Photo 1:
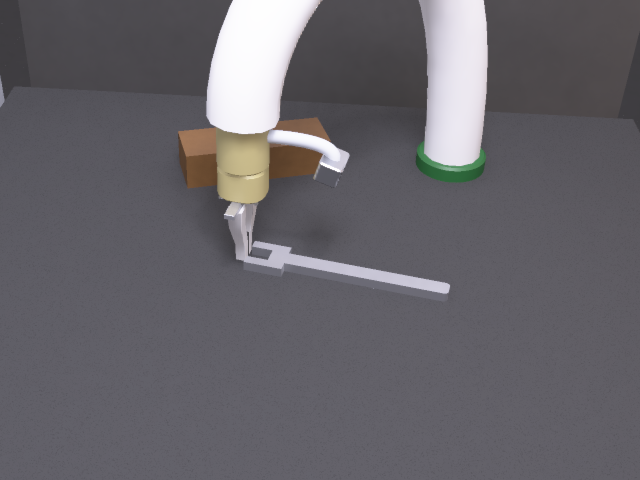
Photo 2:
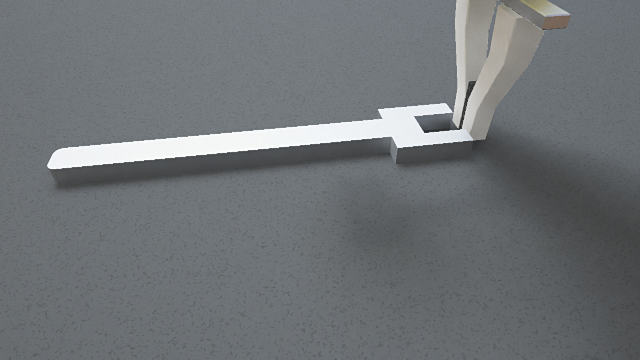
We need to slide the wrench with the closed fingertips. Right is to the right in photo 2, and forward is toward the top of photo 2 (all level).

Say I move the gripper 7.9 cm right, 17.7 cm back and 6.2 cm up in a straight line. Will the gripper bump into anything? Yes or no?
No
